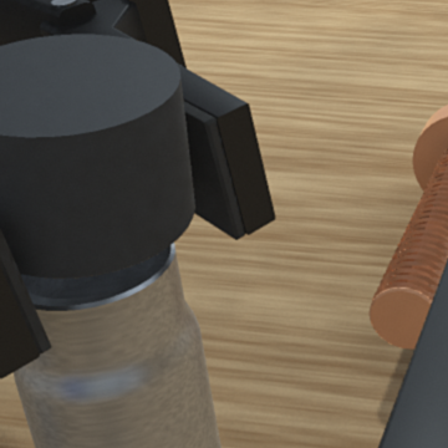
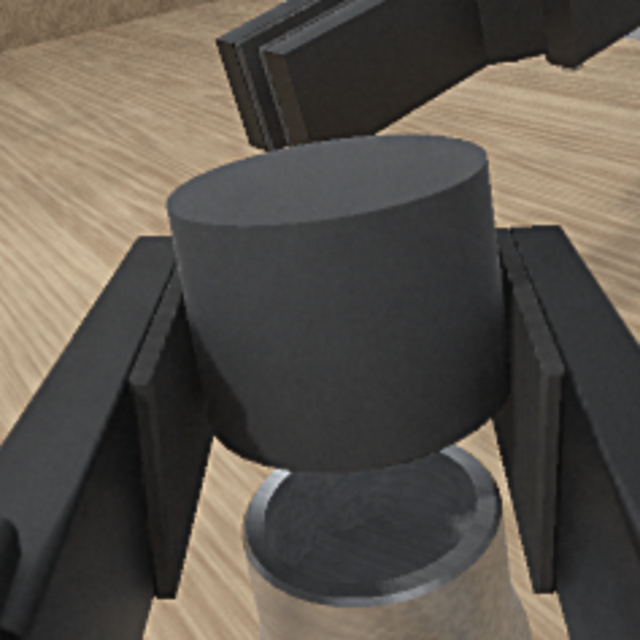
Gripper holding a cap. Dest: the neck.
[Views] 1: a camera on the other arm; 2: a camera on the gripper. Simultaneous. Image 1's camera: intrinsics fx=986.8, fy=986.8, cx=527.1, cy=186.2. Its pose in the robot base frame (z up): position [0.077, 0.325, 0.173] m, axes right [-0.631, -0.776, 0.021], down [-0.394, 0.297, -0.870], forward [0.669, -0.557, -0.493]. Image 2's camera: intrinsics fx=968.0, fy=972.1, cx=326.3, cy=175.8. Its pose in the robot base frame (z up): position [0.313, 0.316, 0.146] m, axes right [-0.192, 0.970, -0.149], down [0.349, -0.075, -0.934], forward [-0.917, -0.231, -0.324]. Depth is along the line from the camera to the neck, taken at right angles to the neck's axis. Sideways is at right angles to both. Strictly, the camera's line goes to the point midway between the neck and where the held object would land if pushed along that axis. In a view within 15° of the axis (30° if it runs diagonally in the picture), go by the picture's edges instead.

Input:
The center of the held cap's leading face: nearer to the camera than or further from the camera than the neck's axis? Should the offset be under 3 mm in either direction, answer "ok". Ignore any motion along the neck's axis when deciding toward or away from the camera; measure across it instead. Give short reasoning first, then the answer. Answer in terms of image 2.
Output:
Image 2: lower end at (359, 390), neck at (369, 504)
Image 1: lower end at (88, 216), neck at (88, 258)
Let g be the gap along the axis, d the offset away from image 2's camera, and s the offset to the right in image 2
s ≈ 0.8 mm
In image 2 it looks 11.5 mm out along the axis: 0.79 g + 0.61 d = 11.5
In image 1 it looks 6.7 mm out along the axis: 0.86 g - 0.46 d - 0.23 s = 6.7
Solving: g = 10.7 mm, d = 5.0 mm
=> further
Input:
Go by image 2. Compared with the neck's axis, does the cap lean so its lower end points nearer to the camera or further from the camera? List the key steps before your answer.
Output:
If it were straight, the cap would be seen about 59° from end-on
It's seen about 64° from end-on
Its top leans 64 - 59 = 5° further from the camera, so its lower end points nearer to the camera
=> nearer
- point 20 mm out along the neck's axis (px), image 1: (63, 153)
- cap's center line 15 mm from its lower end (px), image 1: (73, 135)
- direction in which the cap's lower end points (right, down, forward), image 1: [-0.09, 0.84, 0.54]
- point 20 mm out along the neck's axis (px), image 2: (342, 337)
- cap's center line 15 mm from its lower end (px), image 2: (338, 259)
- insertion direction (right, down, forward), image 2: [0.15, 0.93, 0.32]
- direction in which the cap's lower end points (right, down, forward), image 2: [0.15, 0.96, 0.24]
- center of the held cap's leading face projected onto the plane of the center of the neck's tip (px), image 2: (372, 474)
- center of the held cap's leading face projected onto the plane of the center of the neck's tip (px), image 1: (101, 271)
